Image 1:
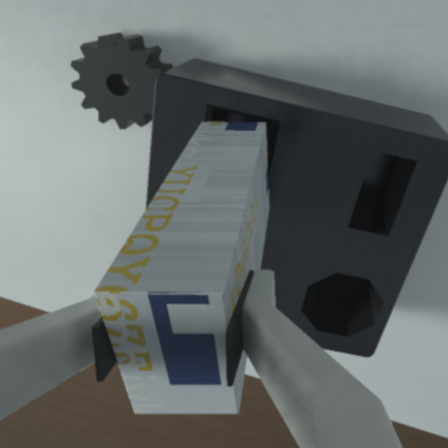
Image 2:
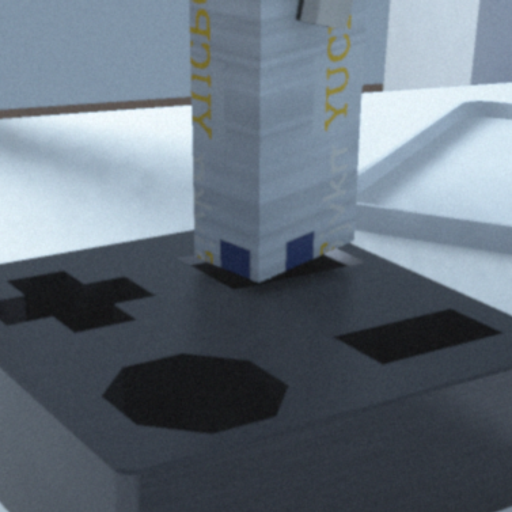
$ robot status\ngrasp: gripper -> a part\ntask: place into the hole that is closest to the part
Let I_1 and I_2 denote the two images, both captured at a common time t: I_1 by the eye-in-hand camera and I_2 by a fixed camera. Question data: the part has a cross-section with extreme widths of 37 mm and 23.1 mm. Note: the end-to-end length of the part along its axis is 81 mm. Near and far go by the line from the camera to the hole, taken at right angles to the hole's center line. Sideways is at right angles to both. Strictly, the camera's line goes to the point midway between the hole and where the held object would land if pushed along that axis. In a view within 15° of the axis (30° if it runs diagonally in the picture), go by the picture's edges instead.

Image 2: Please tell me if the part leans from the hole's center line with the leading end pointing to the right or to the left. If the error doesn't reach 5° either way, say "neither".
neither

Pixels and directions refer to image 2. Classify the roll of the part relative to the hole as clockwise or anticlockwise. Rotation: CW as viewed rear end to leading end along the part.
anticlockwise

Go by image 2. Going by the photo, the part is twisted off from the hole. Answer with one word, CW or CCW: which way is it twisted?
CCW

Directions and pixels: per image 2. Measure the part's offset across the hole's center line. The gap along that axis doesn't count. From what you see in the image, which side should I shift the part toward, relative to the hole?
The left

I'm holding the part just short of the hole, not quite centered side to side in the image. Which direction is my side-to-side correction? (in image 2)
Leftward.

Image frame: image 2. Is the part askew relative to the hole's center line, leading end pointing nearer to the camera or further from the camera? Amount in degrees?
5° further

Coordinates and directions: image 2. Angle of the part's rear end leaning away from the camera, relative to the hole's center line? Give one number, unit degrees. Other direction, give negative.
-5

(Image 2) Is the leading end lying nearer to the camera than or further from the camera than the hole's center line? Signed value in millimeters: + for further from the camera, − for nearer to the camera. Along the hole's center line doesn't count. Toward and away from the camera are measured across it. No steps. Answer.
-1.3

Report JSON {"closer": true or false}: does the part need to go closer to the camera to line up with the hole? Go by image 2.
{"closer": false}
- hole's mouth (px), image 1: x=235, y=162
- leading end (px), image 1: x=237, y=167
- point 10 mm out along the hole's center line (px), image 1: x=229, y=173
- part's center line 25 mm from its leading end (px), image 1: x=225, y=203
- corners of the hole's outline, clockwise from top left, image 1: x=211, y=109, x=274, y=124, x=256, y=210, x=198, y=197
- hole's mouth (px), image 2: x=271, y=260
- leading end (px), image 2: x=275, y=249
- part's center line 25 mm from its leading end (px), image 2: x=276, y=157
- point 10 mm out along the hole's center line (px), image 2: x=272, y=223
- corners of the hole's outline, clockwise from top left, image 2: x=186, y=258, x=302, y=236, x=355, y=261, x=235, y=286
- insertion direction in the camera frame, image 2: [-0.01, 0.90, 0.44]
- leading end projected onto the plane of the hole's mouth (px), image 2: x=274, y=261
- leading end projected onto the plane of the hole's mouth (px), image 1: x=239, y=163
